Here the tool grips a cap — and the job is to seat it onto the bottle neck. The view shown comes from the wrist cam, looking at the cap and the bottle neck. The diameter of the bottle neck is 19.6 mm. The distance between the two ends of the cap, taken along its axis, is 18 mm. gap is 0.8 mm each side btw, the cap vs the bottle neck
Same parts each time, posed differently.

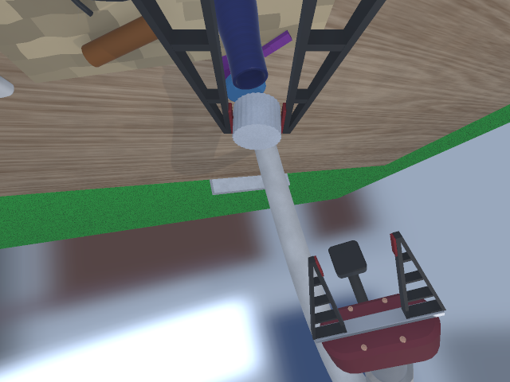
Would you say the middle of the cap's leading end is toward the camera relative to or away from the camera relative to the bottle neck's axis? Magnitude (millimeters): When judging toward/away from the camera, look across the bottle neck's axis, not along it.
away, 4.8 mm
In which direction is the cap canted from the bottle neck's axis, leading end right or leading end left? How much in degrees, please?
right, 10°
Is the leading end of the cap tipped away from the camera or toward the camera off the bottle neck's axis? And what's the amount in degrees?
away, 12°
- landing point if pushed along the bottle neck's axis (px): [251, 84]

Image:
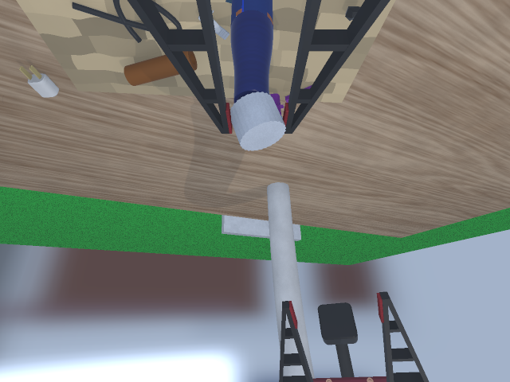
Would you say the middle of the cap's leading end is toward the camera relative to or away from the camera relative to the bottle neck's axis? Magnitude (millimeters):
away, 0.2 mm
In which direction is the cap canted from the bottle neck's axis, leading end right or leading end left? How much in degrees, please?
left, 19°
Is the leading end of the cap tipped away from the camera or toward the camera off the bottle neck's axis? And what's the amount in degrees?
away, 1°
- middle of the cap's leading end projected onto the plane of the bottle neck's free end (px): [251, 102]

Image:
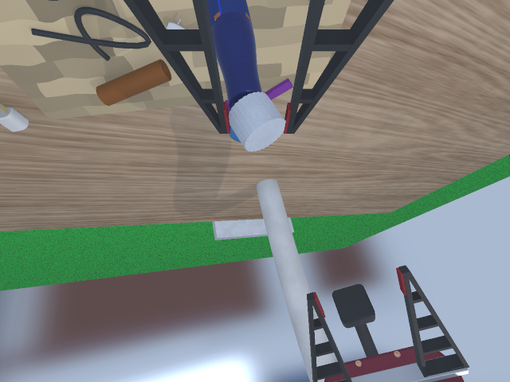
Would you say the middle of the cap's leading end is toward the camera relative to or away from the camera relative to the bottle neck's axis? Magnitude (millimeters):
away, 0.3 mm
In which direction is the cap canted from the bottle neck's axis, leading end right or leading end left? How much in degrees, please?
left, 20°
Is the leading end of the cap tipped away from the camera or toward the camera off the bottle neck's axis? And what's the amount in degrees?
toward, 2°
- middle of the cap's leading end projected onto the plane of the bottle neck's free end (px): [247, 103]

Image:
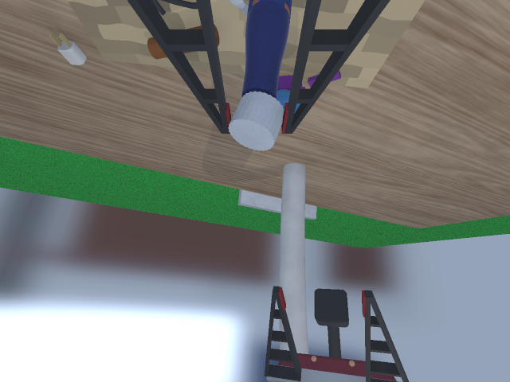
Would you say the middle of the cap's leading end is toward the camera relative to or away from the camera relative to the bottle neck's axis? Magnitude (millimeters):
toward, 1.7 mm
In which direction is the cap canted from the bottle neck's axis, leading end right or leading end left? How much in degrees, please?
right, 14°
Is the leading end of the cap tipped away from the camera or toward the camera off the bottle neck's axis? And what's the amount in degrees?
away, 9°
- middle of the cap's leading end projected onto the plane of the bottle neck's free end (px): [264, 97]

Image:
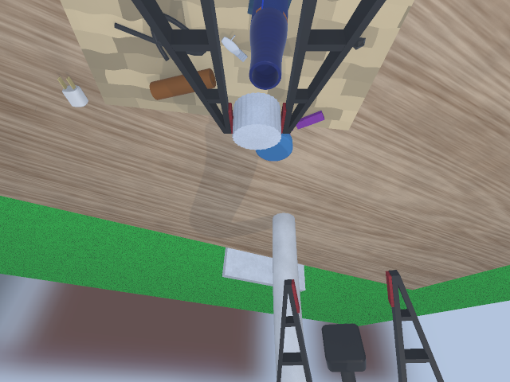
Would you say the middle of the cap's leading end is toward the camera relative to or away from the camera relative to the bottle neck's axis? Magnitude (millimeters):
toward, 0.3 mm
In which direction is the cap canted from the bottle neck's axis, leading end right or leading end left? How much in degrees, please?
left, 4°
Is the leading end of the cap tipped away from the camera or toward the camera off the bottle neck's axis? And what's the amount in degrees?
toward, 10°
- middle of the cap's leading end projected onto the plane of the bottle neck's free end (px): [259, 75]

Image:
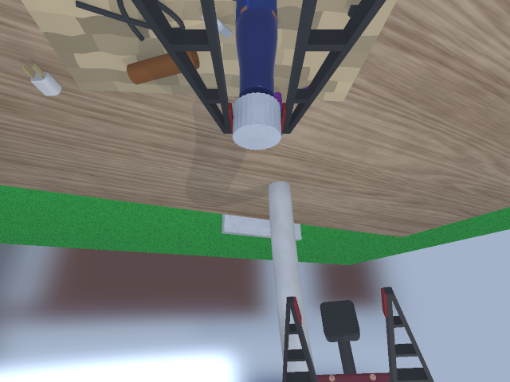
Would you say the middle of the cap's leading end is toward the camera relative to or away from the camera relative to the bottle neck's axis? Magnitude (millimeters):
0.0 mm
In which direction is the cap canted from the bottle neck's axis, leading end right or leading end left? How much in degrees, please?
0°
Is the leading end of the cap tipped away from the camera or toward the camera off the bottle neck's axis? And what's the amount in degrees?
0°
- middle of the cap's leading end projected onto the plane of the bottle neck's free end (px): [256, 98]

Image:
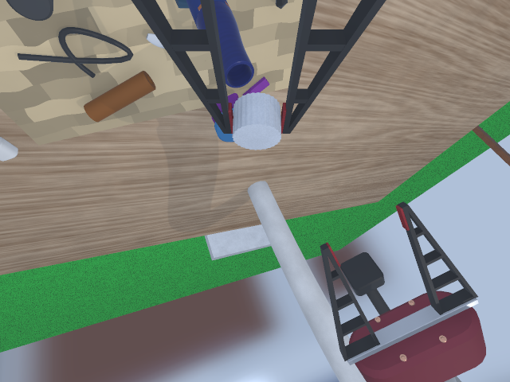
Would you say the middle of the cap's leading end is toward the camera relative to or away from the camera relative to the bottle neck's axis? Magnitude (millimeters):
toward, 5.5 mm
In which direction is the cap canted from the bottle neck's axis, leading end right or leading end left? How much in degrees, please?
right, 20°
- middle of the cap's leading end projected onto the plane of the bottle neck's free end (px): [238, 68]

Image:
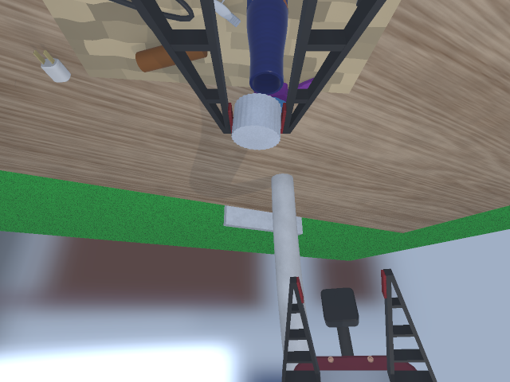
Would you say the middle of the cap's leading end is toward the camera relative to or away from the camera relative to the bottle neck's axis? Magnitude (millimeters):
toward, 1.8 mm
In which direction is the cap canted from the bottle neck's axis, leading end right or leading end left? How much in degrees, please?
right, 2°
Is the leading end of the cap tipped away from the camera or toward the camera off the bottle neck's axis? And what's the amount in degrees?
0°
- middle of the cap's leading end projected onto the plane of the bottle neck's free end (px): [258, 81]
